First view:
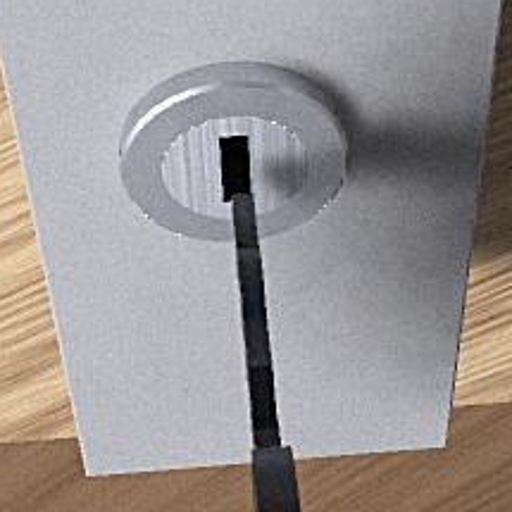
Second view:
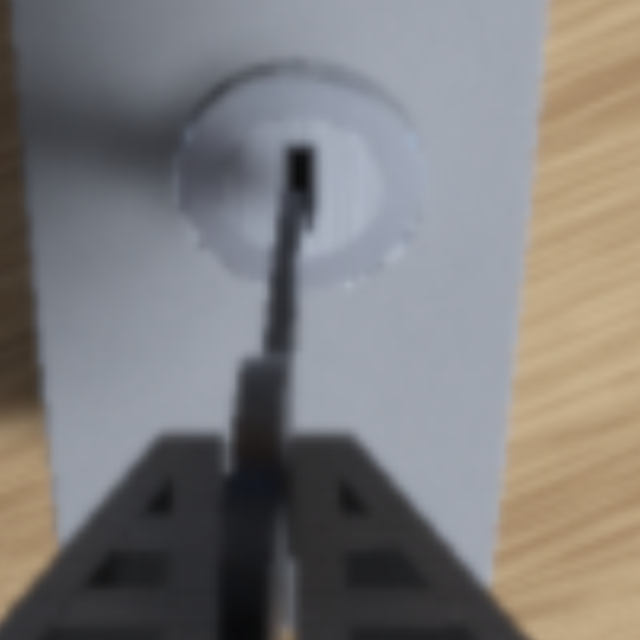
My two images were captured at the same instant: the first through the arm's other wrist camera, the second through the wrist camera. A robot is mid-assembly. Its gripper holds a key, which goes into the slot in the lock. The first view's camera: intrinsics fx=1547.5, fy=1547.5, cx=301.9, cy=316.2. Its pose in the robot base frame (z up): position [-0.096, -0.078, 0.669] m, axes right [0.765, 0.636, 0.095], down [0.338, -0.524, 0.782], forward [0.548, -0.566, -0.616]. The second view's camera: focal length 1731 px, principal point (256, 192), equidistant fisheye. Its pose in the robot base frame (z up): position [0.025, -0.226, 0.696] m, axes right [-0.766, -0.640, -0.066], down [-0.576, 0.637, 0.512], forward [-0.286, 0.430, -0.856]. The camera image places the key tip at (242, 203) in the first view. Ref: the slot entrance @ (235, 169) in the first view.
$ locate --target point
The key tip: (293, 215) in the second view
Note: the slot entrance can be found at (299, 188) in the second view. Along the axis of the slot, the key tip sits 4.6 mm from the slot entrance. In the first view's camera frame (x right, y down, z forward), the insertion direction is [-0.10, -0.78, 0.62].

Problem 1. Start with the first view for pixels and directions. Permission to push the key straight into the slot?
Yes. It's lined up and straight, so guide it straight in.

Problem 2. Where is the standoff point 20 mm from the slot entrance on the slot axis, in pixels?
(250, 327)

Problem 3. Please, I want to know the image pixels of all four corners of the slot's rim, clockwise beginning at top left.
(218, 136), (248, 134), (251, 199), (223, 201)

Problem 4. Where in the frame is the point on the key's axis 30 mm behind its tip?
(268, 462)

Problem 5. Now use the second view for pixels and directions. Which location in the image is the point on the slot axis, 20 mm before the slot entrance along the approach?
(288, 315)

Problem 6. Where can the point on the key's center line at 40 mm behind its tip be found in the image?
(263, 517)

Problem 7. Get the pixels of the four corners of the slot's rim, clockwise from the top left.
(283, 142), (316, 143), (314, 232), (283, 231)

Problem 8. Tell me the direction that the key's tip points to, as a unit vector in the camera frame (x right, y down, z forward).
[0.07, -0.51, 0.86]

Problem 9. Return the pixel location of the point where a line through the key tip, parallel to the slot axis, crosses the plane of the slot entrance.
(295, 188)

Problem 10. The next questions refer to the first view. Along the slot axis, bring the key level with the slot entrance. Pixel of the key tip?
(239, 168)
